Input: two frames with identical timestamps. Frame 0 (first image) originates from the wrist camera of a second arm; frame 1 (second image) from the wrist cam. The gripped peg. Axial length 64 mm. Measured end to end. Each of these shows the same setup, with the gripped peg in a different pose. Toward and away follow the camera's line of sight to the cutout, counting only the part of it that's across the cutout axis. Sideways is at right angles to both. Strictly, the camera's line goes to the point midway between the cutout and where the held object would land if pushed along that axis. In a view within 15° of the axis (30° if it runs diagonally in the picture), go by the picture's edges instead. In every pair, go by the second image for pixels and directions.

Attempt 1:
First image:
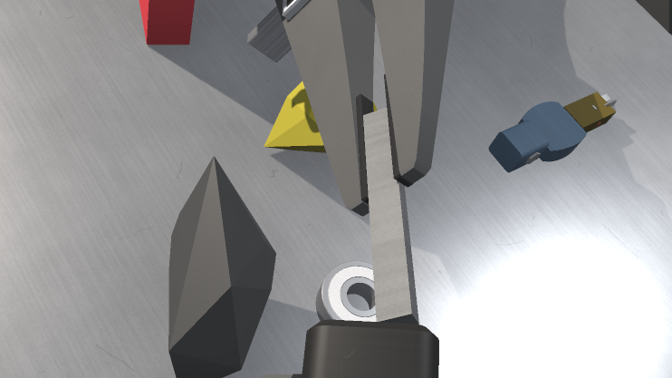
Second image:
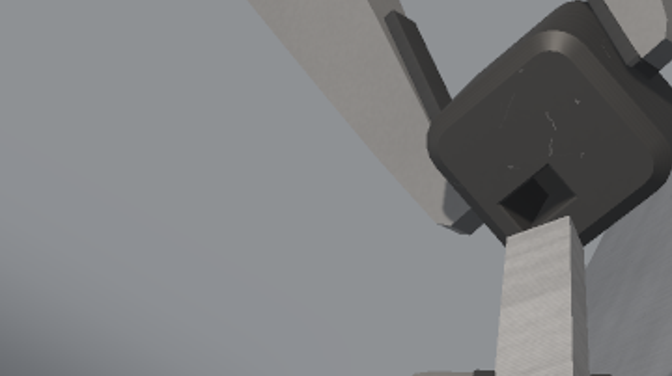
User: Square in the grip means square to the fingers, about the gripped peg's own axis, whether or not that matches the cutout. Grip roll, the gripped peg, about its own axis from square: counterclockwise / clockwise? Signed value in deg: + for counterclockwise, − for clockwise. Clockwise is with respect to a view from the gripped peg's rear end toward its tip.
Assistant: +23
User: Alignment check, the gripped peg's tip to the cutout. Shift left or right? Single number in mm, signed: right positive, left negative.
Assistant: -3.5
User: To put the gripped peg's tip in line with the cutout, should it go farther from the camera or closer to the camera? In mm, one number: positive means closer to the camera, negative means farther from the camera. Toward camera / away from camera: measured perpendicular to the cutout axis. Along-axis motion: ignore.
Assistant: +1.4
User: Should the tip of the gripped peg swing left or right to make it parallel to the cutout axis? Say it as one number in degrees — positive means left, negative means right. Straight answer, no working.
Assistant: -10
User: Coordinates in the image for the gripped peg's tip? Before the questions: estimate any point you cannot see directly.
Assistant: x=545, y=243
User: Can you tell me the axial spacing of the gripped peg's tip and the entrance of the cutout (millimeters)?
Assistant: 7.1 mm

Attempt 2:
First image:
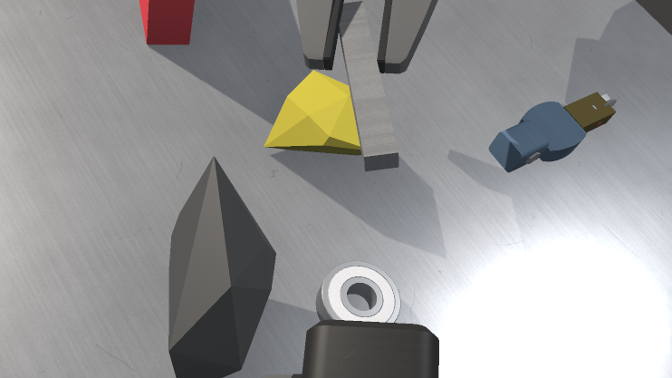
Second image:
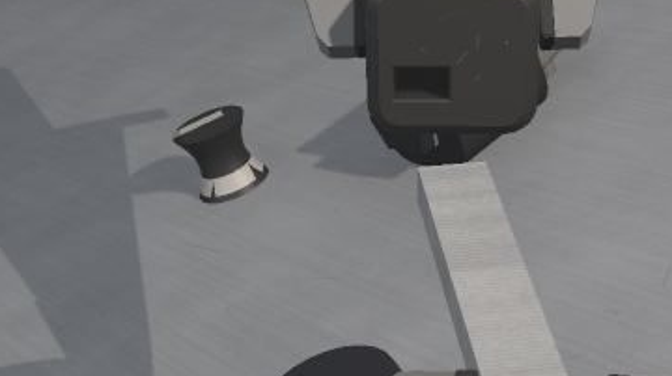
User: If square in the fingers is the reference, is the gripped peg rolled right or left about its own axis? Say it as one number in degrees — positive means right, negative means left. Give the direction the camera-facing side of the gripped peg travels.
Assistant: +2
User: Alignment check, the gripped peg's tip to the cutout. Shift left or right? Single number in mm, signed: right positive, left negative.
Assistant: -5.0
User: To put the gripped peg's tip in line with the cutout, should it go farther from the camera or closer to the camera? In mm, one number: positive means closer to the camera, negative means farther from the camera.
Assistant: -3.6
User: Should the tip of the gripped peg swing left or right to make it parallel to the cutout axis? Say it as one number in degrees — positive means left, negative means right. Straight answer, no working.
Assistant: -12
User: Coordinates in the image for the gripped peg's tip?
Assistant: x=451, y=181
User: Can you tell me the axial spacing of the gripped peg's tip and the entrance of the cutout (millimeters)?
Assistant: 44.4 mm

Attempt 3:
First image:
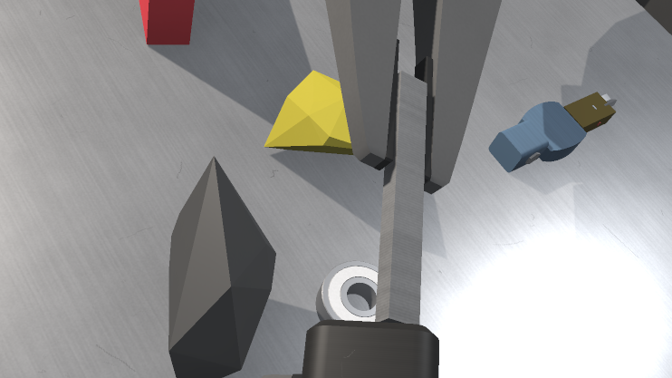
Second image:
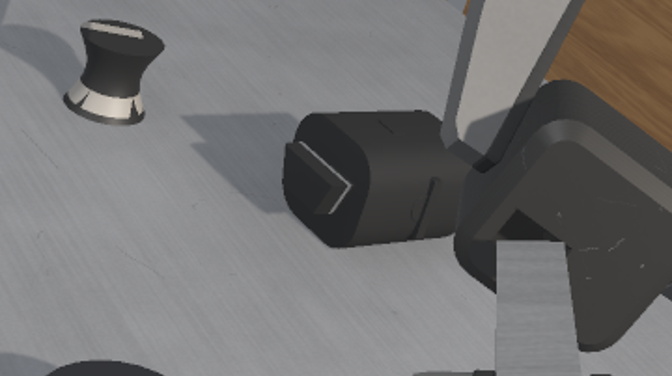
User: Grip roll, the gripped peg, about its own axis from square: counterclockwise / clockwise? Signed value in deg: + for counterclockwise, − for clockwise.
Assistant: 0
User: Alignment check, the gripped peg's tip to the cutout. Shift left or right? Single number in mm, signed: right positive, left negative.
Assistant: 0.0
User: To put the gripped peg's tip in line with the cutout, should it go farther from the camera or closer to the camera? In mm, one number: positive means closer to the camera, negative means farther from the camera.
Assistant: 0.0
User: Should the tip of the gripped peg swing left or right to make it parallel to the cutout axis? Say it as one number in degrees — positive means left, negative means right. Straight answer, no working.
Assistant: -1
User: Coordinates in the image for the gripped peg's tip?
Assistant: x=530, y=260
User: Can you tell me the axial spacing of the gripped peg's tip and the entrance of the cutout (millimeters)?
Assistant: 5.0 mm
